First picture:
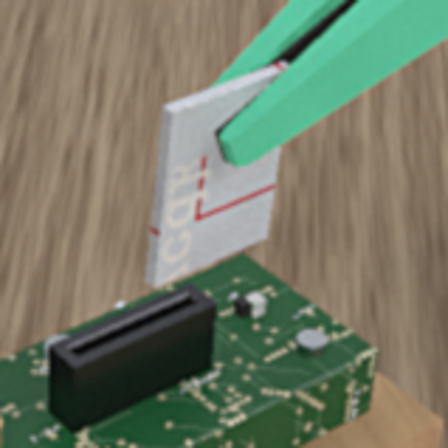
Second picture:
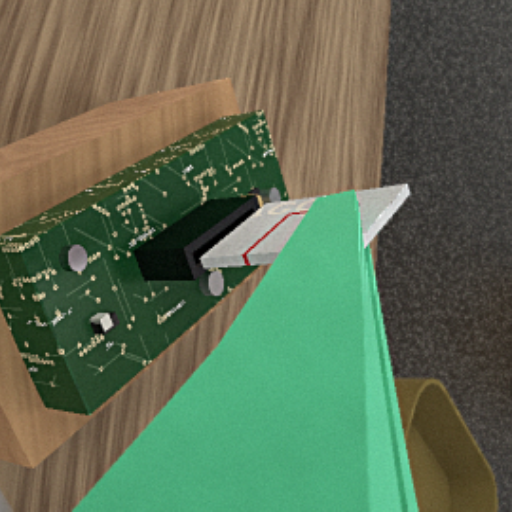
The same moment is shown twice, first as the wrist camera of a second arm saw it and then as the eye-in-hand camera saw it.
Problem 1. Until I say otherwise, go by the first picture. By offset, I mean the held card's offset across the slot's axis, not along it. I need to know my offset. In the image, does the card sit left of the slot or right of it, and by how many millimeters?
Right of it, 11 mm
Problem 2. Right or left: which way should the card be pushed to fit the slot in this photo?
It should be pushed to the left.
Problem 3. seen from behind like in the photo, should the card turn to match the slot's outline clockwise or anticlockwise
clockwise
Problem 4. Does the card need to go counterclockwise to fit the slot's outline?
No
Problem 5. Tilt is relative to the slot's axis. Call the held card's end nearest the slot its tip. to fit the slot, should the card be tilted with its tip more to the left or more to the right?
right
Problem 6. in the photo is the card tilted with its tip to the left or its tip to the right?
left
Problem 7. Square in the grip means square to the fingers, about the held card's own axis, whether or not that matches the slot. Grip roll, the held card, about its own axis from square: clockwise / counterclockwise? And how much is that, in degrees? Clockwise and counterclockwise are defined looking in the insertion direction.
0 degrees
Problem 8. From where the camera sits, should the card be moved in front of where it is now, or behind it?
in front
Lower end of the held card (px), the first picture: (207, 259)
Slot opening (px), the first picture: (134, 323)
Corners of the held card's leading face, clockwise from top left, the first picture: (145, 282), (258, 232), (267, 238), (154, 289)
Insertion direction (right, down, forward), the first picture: [-0.06, 0.80, 0.60]
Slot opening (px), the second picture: (227, 234)
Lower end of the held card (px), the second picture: (235, 234)
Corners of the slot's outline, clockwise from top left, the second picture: (193, 253), (254, 207), (257, 217), (197, 265)
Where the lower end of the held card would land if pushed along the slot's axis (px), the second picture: (192, 237)
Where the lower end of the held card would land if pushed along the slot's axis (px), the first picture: (203, 313)
